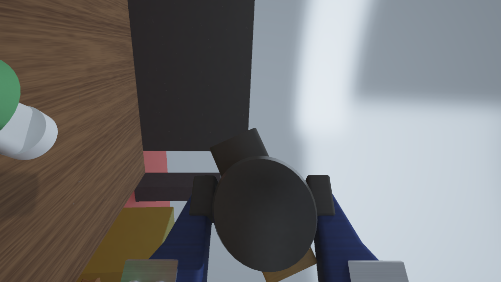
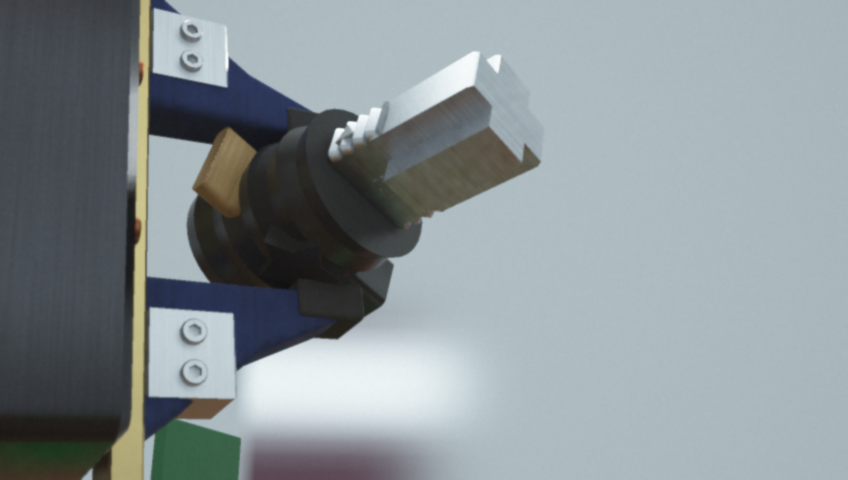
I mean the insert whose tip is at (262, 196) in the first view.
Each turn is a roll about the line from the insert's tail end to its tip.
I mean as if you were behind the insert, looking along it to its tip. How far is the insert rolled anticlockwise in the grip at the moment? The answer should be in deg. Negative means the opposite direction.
24
